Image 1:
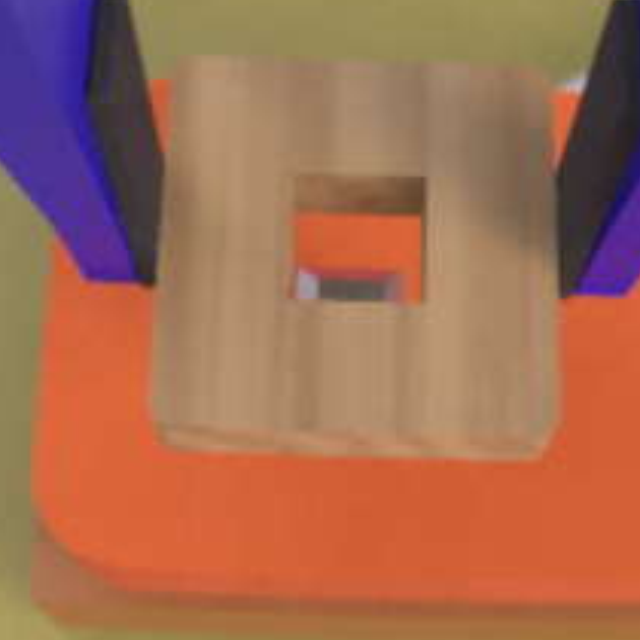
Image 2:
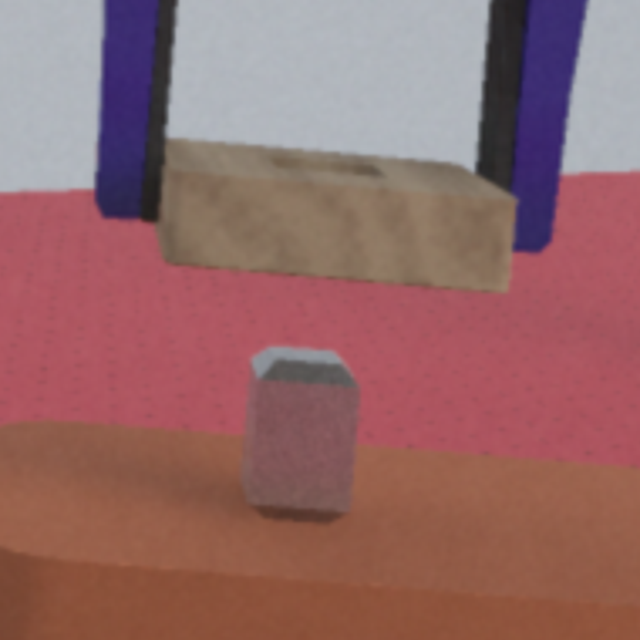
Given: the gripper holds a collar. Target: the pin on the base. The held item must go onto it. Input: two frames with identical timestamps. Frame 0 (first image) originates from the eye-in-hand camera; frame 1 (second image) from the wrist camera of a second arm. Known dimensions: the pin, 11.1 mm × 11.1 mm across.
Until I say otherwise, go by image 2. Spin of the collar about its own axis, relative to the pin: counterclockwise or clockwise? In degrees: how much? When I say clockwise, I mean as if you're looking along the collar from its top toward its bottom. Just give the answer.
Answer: 0°
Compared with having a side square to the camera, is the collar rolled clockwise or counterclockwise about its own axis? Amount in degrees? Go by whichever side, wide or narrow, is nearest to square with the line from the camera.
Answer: 7° counterclockwise
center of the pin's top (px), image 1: [350, 312]
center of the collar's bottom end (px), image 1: [356, 274]
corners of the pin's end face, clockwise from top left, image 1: [316, 278], [386, 280], [384, 346], [314, 344]
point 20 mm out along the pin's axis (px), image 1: [355, 241]
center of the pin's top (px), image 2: [306, 355]
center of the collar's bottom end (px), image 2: [317, 253]
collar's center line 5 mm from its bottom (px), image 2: [321, 208]
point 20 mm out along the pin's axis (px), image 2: [321, 174]
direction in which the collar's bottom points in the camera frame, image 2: [-0.09, 1.00, 0.00]
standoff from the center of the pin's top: 11 mm
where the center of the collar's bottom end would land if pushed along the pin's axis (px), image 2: [308, 355]
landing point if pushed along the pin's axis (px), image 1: [353, 312]
